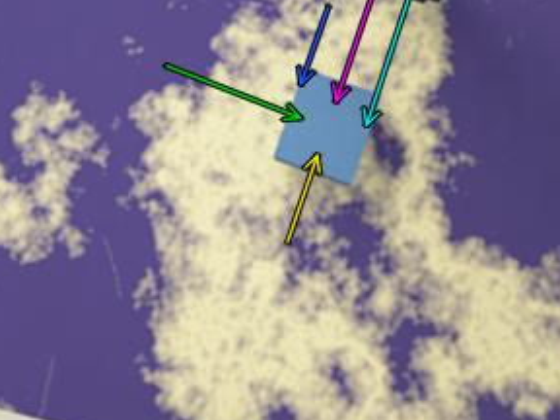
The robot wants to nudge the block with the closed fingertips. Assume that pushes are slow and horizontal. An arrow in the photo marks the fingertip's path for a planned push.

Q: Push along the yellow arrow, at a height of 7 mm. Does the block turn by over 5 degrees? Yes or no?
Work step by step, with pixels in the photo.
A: The push goes from [287, 242] to [317, 155].
In the photo, it goes mostly up.
The center of mass is at [326, 128].
The push's line passes through the center of mass.
Pushing up, through the center of mass, slides it with almost no turn.
Answer: No
